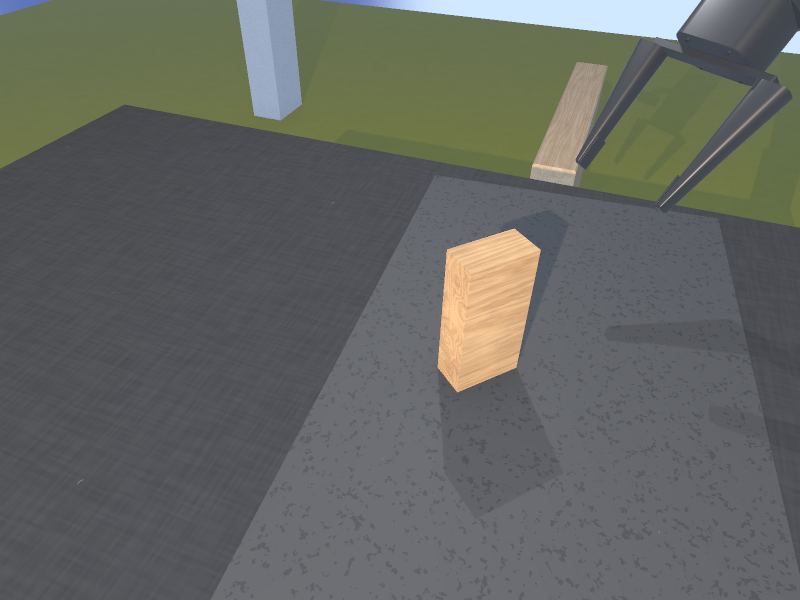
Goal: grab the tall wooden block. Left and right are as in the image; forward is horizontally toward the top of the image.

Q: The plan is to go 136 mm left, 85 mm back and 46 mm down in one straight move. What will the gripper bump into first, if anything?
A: Nothing
